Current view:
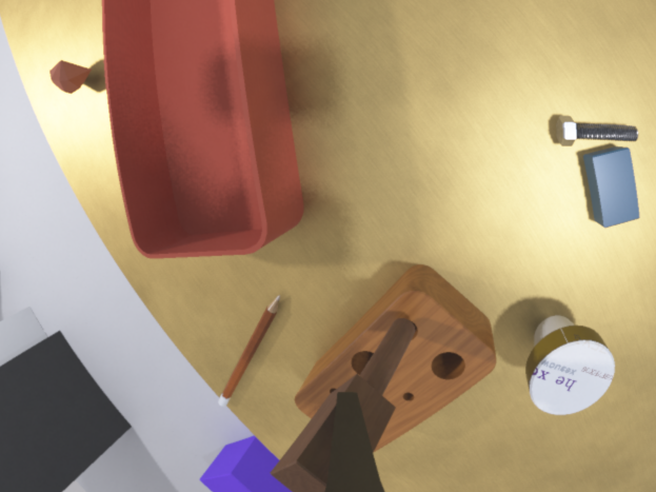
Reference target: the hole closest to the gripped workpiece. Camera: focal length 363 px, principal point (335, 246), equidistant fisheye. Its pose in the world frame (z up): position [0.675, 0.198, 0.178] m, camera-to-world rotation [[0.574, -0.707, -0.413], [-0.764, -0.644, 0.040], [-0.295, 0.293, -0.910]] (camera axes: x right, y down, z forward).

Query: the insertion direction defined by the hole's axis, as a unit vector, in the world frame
[0.00, 0.00, -1.00]
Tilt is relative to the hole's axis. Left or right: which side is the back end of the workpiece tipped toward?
Left
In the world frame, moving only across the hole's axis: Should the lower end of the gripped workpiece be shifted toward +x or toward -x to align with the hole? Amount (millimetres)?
4 mm -x
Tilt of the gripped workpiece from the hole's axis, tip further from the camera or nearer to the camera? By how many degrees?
5° nearer
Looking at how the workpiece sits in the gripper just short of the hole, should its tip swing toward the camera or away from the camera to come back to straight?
Its tip should swing 5° away from the camera.
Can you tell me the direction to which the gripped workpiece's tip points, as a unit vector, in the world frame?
[0.15, -0.09, -0.99]
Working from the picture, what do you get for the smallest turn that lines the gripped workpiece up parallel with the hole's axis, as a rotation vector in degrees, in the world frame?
[5, 8, 0]
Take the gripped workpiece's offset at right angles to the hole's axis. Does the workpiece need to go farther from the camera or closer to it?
Farther from the camera, by 4 mm.
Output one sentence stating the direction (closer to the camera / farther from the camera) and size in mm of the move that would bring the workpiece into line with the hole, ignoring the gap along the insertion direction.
Move it 4 mm farther from the camera.
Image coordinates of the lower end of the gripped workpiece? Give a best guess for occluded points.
(404, 326)
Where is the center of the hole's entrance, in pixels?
(405, 330)
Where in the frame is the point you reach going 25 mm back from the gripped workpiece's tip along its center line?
(385, 360)
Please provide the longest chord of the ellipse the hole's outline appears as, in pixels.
25
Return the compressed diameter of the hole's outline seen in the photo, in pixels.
22
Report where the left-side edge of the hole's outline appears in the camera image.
(392, 327)
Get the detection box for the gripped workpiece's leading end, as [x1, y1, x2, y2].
[396, 319, 412, 334]
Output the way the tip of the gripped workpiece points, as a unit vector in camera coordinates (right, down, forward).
[0.44, -0.34, 0.83]
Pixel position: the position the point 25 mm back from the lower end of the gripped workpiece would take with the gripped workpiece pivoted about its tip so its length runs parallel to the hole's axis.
(395, 358)
